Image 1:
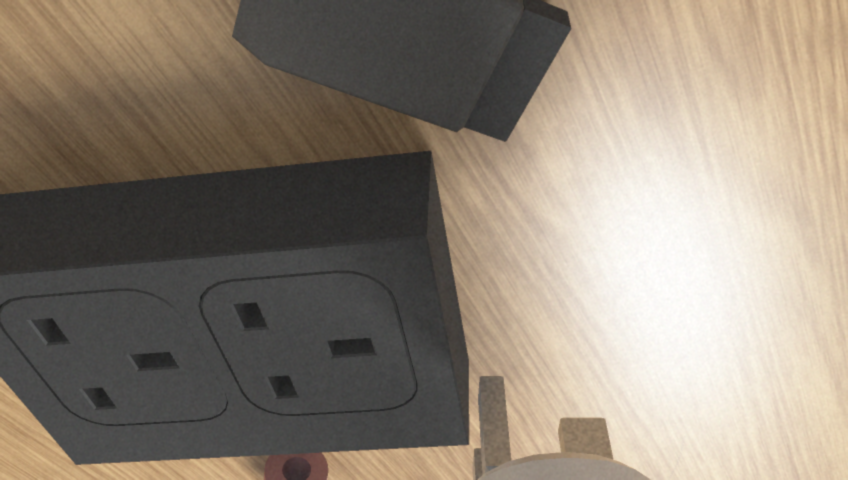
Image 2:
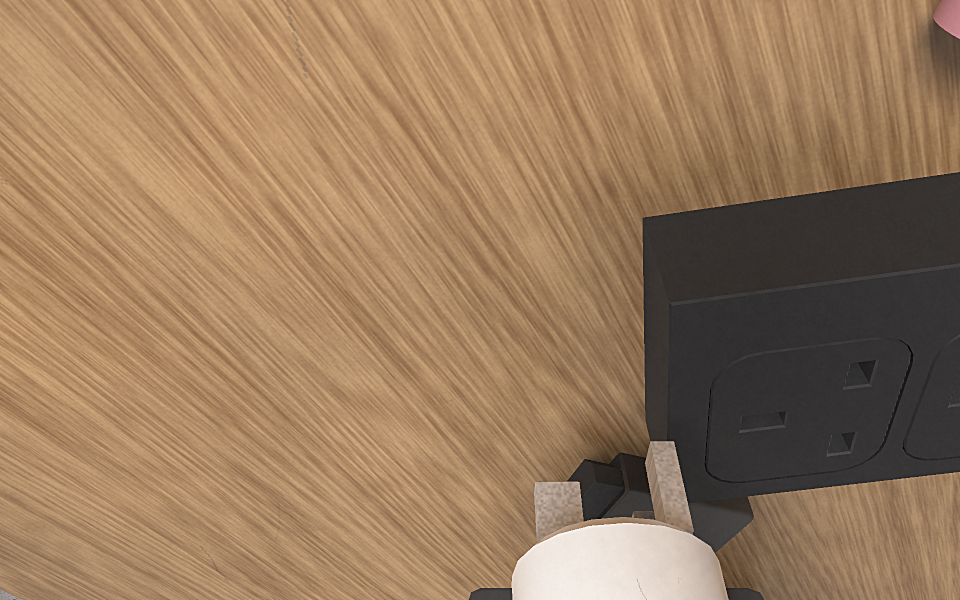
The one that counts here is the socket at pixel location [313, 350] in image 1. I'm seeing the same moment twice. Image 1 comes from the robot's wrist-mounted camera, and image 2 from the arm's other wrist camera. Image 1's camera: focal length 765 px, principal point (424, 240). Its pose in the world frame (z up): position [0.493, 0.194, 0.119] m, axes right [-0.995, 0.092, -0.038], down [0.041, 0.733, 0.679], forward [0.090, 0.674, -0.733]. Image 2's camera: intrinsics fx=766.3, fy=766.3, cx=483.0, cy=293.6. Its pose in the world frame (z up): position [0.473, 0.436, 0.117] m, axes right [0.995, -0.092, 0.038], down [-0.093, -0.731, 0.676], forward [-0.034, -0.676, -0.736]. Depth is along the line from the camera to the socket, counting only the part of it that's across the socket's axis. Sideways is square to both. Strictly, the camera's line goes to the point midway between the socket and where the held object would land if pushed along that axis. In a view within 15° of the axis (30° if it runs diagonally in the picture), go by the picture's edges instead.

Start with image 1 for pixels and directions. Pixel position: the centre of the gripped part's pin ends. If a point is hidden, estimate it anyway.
(539, 422)

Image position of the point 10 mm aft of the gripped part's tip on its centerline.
(545, 472)

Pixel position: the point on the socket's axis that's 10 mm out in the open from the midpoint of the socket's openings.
(305, 392)

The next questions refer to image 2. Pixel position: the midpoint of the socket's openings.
(801, 417)

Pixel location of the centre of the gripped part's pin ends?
(597, 485)

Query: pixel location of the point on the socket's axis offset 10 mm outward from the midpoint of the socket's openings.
(820, 459)

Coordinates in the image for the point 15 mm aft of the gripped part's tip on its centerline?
(607, 562)

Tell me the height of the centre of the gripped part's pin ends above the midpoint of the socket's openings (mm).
14 mm

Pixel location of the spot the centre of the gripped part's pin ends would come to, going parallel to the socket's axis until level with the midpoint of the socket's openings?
(586, 422)

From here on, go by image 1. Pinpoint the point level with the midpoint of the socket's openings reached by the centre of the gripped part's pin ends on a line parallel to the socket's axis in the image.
(533, 358)

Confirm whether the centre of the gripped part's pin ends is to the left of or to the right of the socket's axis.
right

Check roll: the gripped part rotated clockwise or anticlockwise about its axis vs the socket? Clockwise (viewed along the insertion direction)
clockwise

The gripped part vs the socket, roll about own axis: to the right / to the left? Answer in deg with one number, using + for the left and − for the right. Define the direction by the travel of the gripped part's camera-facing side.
-8.7

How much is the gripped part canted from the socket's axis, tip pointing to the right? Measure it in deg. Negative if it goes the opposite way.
-2.2

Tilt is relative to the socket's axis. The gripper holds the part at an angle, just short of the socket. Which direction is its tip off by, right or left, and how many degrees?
Left, 2.2 degrees

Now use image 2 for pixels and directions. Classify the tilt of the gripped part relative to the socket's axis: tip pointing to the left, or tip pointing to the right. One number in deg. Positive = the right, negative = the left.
2.1

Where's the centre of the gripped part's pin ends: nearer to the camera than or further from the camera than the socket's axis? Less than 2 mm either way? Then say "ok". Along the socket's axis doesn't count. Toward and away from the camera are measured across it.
nearer

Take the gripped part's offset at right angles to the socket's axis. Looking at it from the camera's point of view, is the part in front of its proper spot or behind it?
front
